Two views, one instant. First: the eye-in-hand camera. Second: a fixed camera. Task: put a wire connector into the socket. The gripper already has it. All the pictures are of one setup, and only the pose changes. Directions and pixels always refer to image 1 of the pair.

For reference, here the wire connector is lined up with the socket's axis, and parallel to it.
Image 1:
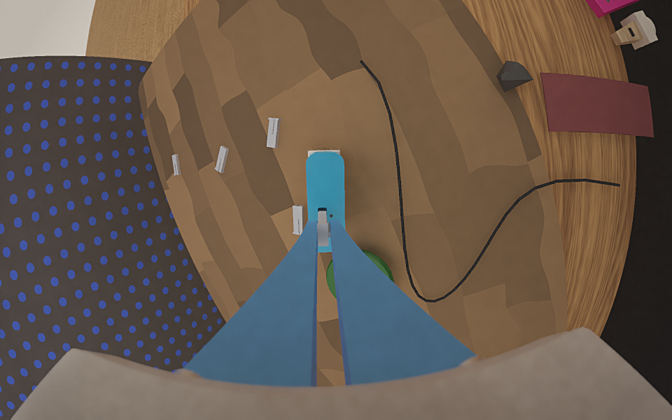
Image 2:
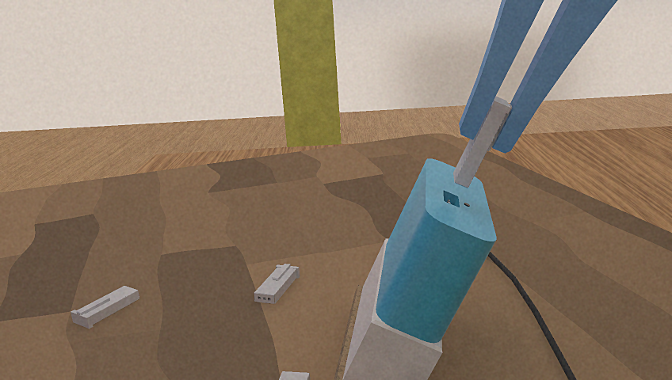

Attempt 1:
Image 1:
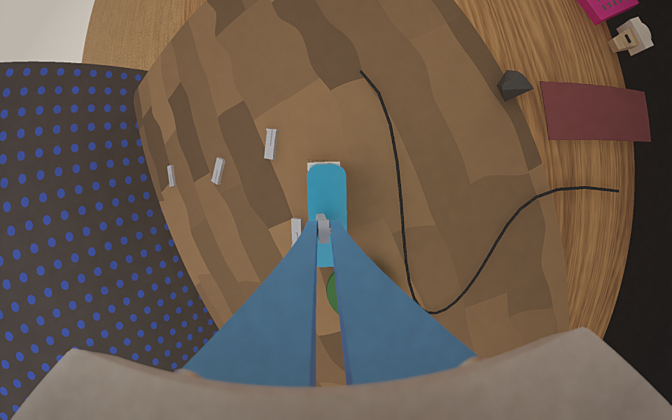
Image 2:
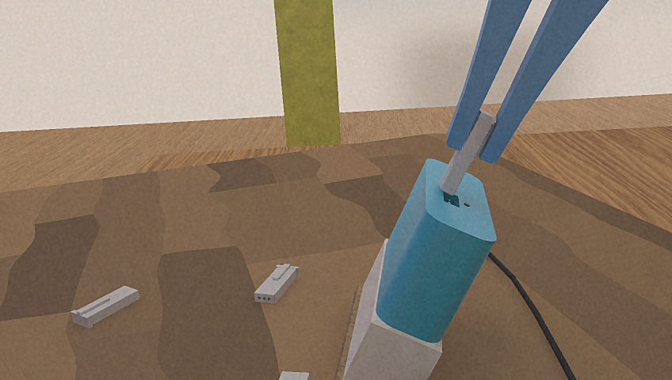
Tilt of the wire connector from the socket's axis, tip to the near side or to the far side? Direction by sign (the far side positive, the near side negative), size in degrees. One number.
4
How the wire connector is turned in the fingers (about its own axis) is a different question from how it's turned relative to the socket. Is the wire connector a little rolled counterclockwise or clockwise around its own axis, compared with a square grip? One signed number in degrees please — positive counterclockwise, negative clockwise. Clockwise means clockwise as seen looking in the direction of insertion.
0
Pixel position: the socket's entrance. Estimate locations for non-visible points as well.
(324, 230)

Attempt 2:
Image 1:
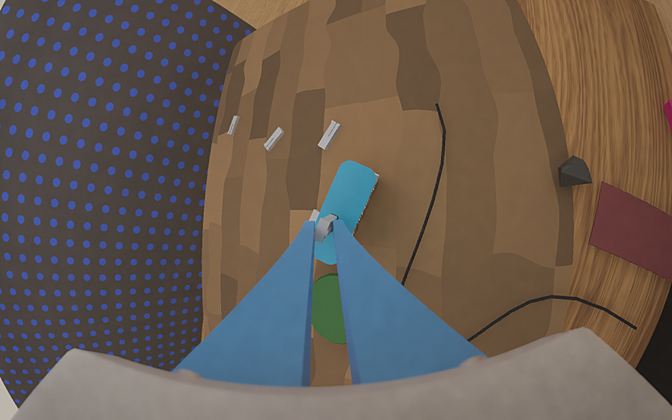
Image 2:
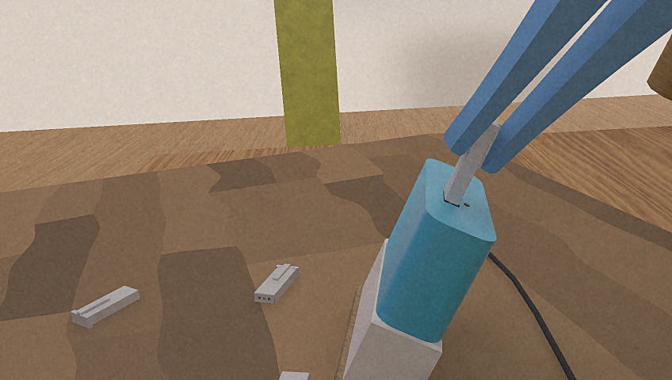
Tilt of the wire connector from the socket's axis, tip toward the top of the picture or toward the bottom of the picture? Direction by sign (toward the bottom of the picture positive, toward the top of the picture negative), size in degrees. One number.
0
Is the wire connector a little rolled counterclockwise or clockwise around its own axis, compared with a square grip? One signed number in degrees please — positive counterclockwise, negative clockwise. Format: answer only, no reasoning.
-26
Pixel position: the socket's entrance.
(331, 222)

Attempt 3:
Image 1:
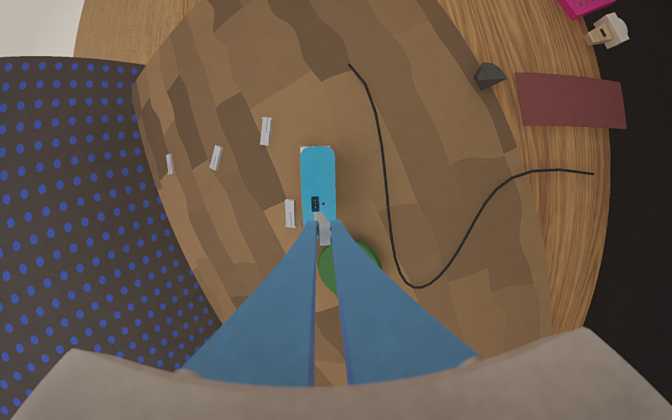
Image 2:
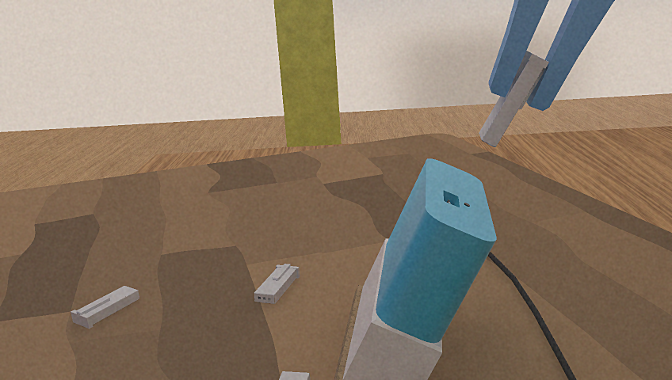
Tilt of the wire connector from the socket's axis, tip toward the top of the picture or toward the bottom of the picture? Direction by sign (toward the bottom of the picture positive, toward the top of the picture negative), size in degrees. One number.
1
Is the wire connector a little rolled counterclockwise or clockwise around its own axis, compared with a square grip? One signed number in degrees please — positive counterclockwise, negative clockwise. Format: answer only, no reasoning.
0
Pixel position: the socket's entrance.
(315, 204)
